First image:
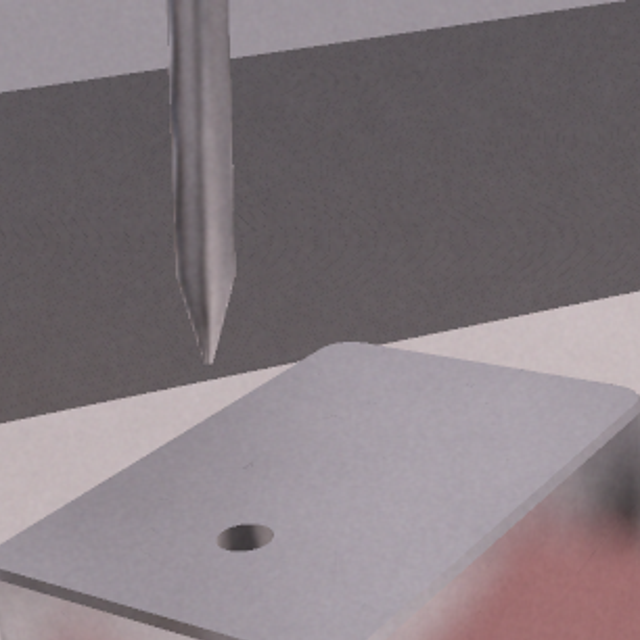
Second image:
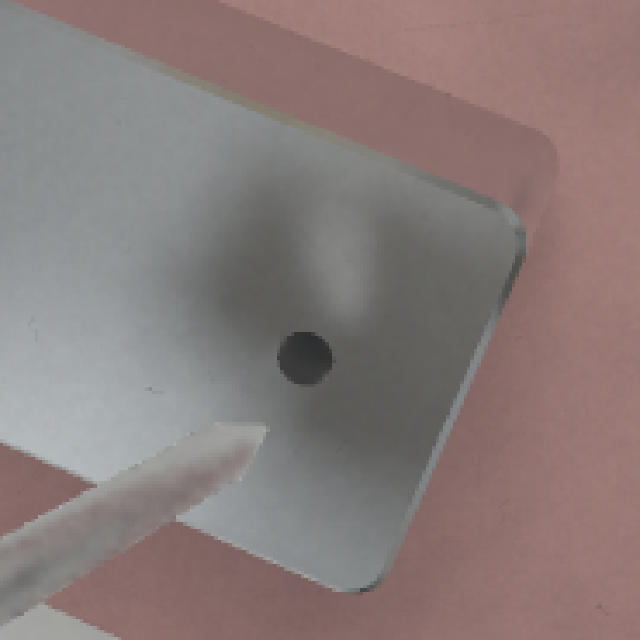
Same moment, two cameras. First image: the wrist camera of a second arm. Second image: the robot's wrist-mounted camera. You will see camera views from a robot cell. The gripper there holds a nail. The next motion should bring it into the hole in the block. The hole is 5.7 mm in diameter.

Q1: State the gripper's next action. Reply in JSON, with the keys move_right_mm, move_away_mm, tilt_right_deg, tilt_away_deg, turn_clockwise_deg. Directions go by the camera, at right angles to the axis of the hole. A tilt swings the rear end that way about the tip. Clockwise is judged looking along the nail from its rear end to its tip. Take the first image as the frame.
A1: {"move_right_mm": 1.1, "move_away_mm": -0.2, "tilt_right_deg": -6, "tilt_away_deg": -12, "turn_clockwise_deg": 0}
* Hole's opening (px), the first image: (244, 537)
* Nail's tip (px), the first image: (208, 363)
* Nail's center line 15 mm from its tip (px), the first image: (203, 196)
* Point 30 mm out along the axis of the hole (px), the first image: (203, 241)
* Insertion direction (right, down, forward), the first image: [0.07, 0.87, 0.50]
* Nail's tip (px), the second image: (263, 428)
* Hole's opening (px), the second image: (305, 358)
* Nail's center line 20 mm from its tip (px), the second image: (150, 494)
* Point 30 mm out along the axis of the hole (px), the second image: (228, 459)
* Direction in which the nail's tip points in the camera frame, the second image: [0.45, -0.24, 0.86]
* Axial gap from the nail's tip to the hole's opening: 18.5 mm
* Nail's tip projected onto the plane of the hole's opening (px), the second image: (307, 369)
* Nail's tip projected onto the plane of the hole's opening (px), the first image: (233, 538)

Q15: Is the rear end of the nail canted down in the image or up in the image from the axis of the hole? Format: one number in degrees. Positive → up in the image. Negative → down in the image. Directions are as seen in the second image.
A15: 2

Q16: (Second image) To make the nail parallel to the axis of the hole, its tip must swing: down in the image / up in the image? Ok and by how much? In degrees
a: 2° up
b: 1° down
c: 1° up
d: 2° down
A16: a
